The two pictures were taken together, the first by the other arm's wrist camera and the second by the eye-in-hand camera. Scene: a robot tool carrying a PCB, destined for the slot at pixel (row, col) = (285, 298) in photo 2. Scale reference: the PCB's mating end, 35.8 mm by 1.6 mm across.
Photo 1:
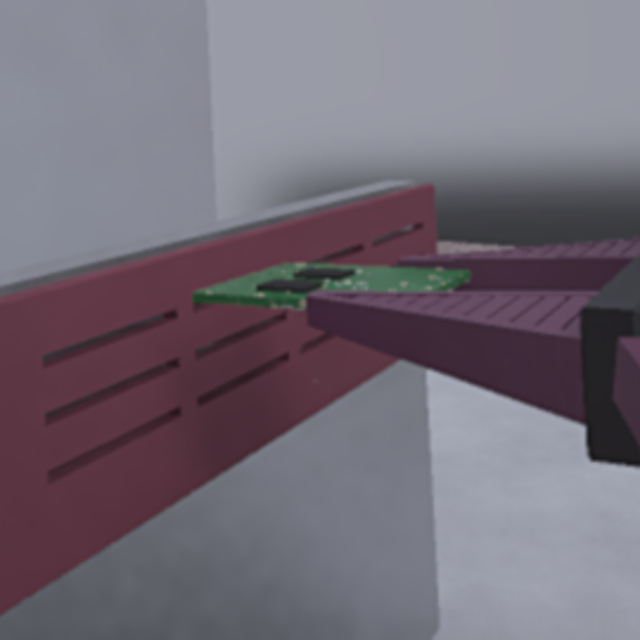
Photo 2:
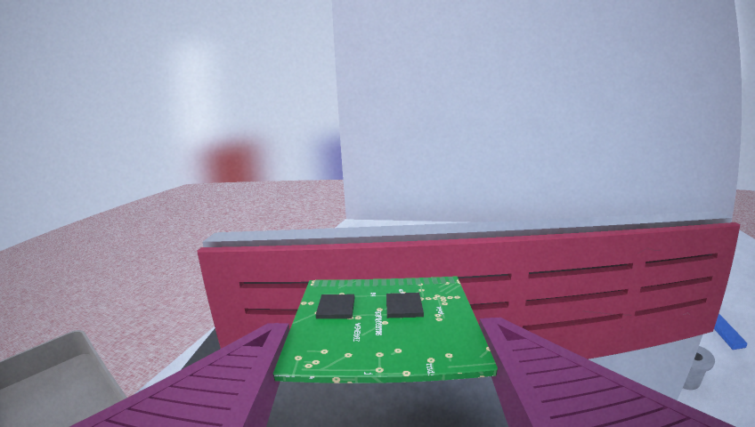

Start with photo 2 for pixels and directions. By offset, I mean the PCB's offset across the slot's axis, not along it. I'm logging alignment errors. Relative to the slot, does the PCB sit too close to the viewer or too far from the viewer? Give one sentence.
It sits too close to the viewer.
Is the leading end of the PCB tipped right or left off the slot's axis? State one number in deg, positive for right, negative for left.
-2
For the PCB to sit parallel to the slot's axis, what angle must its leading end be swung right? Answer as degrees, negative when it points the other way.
2
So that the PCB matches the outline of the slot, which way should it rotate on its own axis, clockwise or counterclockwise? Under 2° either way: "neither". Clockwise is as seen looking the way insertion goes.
neither
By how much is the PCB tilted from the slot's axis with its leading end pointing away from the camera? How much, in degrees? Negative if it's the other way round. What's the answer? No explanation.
1
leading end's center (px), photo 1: [242, 280]
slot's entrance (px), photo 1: [116, 335]
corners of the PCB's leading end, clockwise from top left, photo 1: [191, 292], [286, 262], [286, 270], [191, 301]
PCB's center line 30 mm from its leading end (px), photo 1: [399, 289]
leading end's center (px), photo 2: [383, 281]
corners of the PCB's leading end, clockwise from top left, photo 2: [309, 279], [456, 275], [456, 281], [310, 285]
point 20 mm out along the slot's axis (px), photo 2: [279, 321]
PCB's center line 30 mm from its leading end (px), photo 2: [385, 354]
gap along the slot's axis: 10.6 mm
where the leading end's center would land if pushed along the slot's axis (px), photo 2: [384, 264]
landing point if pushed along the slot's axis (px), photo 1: [194, 277]
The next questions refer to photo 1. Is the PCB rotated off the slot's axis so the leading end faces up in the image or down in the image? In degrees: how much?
down, 1°
